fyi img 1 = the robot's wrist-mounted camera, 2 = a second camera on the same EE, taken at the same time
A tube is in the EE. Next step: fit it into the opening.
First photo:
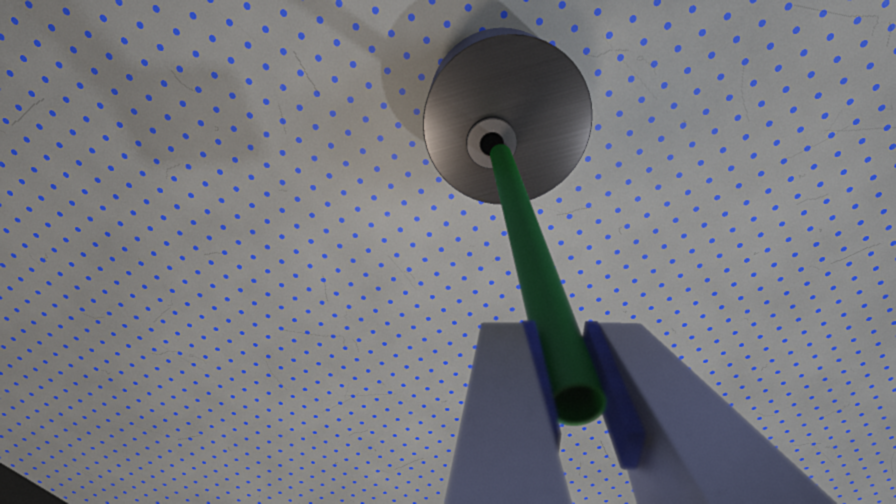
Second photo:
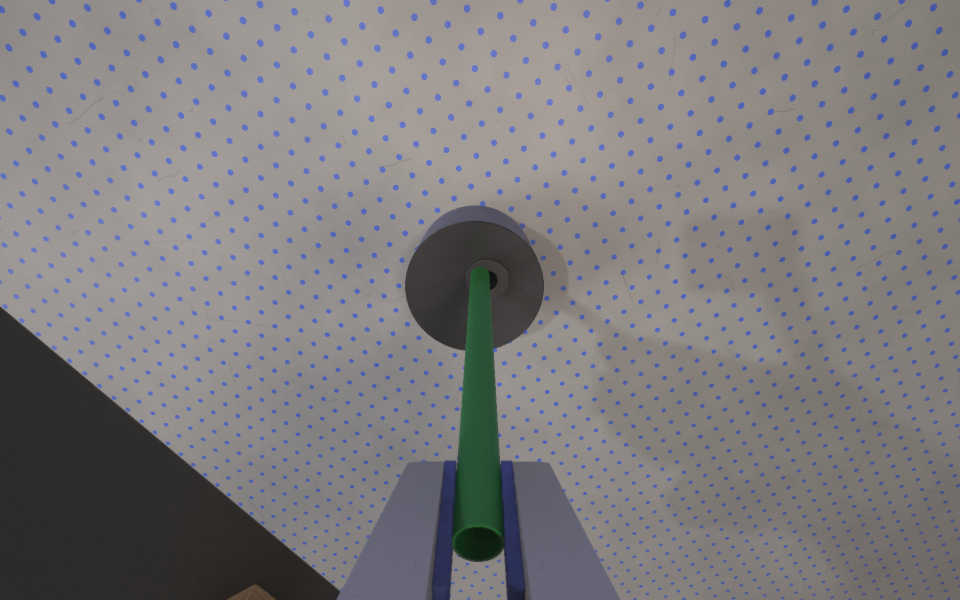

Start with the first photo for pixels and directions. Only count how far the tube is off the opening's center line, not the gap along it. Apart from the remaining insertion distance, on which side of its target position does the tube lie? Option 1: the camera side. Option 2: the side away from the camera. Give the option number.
2
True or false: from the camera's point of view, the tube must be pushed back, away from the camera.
False
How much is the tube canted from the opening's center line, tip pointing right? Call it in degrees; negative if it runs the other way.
-1
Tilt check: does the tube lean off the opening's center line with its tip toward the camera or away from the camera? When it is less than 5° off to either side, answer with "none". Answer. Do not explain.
none
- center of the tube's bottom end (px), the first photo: (500, 154)
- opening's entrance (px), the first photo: (491, 144)
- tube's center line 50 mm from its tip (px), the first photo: (514, 199)
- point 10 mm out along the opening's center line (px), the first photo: (493, 151)
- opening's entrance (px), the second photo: (487, 280)
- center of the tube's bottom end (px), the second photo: (480, 275)
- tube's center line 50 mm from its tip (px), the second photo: (479, 320)
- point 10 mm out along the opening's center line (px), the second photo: (487, 287)
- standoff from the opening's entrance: 3 mm
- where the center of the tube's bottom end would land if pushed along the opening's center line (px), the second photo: (479, 273)
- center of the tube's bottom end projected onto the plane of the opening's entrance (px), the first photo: (500, 153)
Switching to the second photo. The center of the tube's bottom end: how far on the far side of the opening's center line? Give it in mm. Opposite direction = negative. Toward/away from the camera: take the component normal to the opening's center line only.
-4
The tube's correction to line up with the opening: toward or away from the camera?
Away
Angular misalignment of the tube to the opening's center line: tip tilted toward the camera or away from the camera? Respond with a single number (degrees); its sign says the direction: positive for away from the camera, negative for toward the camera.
-1
